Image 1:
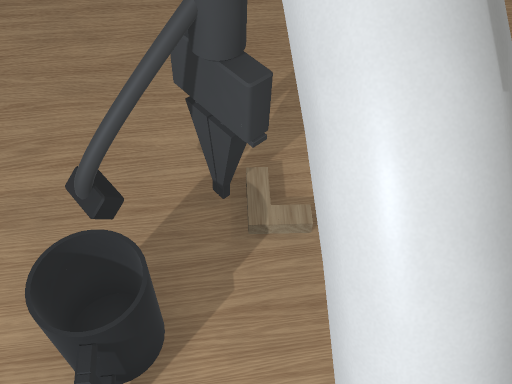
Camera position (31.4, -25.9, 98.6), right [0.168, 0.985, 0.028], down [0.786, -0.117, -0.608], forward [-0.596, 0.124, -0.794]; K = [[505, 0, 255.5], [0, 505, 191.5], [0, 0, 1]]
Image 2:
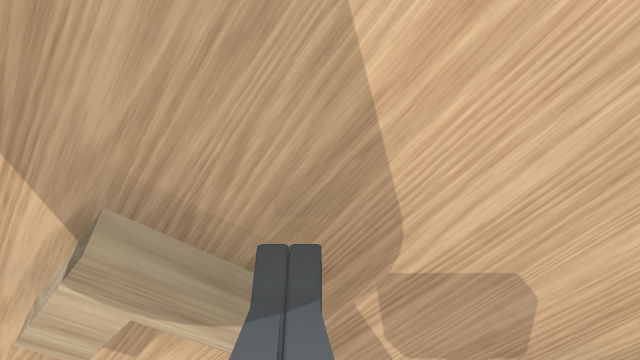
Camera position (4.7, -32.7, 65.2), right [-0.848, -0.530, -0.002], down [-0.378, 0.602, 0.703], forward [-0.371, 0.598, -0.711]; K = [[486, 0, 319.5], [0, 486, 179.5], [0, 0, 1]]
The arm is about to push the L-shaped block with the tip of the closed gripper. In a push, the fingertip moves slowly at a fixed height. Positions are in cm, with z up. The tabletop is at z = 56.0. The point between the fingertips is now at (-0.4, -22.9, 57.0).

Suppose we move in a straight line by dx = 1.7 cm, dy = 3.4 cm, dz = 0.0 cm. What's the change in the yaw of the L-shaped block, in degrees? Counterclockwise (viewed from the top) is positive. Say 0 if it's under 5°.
0

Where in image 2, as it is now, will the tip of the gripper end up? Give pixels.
(187, 291)

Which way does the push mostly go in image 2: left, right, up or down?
left

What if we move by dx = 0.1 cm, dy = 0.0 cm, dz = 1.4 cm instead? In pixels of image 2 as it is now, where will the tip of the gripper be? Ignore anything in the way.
(284, 296)

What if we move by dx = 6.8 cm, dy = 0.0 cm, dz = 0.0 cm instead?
(31, 158)

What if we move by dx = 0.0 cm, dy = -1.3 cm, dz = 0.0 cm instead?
(313, 229)

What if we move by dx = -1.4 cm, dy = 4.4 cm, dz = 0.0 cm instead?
(262, 331)

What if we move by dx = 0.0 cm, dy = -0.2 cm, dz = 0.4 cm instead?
(292, 262)

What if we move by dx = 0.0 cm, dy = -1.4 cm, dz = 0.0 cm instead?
(315, 227)
